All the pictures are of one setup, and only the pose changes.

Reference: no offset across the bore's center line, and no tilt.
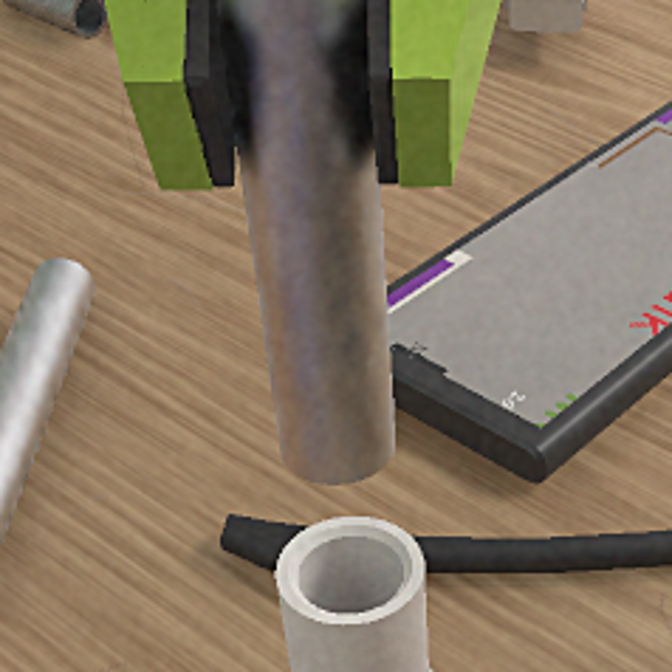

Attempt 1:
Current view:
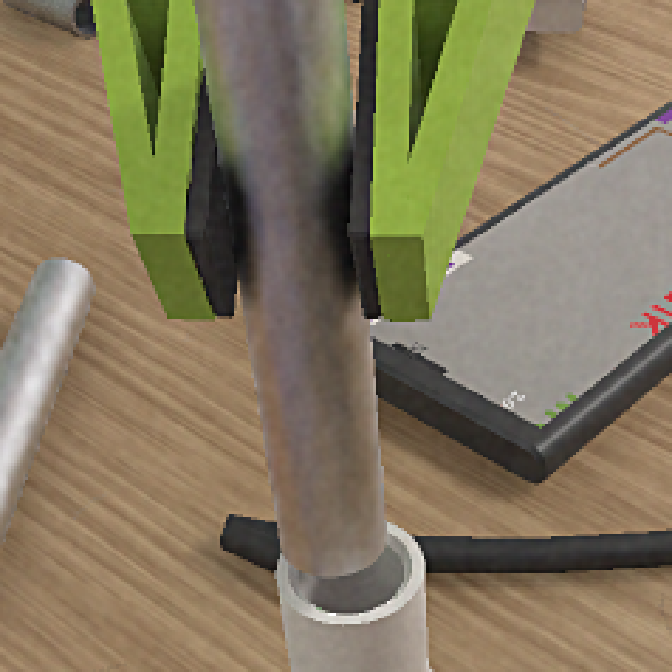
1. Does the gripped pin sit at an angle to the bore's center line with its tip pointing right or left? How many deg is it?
0°
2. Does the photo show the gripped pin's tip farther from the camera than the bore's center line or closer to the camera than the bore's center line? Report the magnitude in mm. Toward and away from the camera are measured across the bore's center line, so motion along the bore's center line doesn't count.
farther, 1.1 mm
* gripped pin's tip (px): [333, 538]
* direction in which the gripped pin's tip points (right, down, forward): [0.00, 0.71, 0.70]

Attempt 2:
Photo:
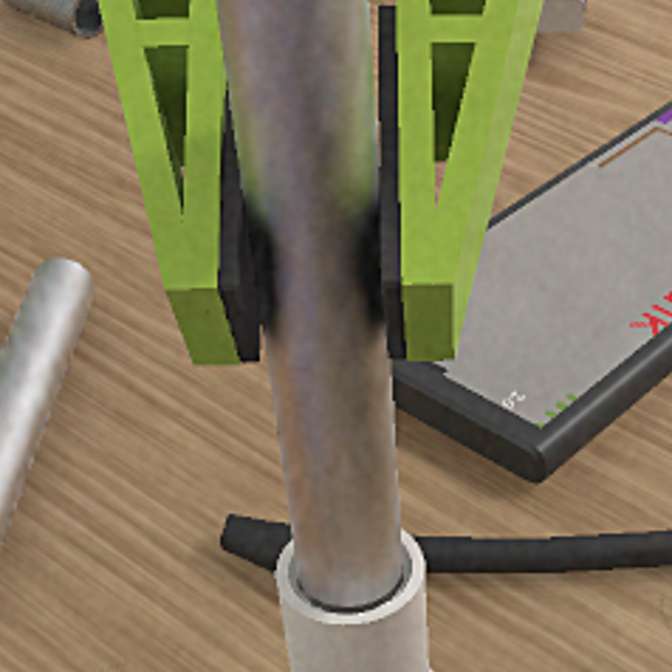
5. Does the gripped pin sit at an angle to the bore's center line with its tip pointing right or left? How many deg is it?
0°
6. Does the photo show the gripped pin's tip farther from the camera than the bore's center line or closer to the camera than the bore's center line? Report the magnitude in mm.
0.0 mm
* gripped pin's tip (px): [350, 567]
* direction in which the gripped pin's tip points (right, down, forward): [-0.01, 0.70, 0.72]

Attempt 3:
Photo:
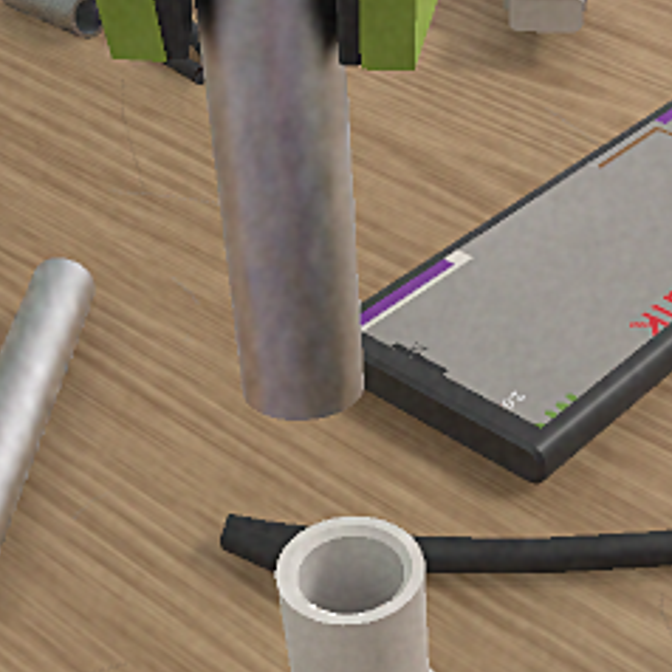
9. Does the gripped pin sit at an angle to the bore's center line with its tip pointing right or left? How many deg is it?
left, 1°
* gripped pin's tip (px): [303, 387]
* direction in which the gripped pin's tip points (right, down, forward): [-0.02, 0.78, 0.62]

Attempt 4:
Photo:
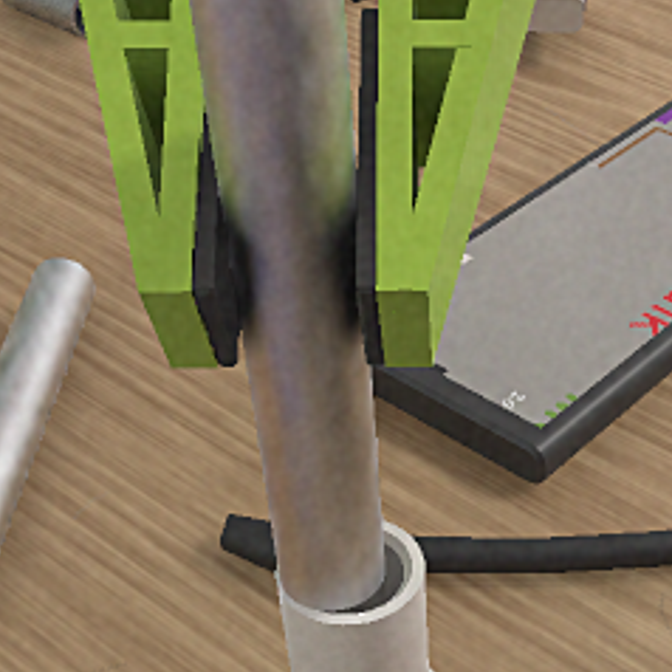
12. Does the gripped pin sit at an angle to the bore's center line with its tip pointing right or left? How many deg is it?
0°
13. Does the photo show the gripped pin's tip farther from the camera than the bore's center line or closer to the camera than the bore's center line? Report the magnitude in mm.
closer, 0.3 mm
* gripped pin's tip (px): [332, 571]
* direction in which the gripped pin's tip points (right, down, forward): [-0.01, 0.70, 0.72]

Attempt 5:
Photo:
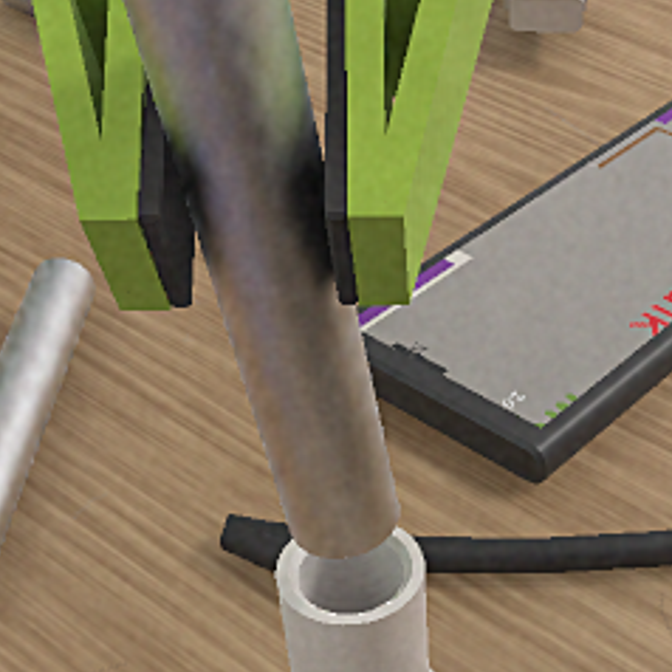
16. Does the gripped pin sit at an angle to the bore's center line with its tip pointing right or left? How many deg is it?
right, 6°
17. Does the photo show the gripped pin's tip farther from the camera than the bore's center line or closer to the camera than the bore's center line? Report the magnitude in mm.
closer, 1.5 mm
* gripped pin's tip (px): [344, 516]
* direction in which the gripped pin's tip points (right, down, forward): [0.09, 0.65, 0.75]
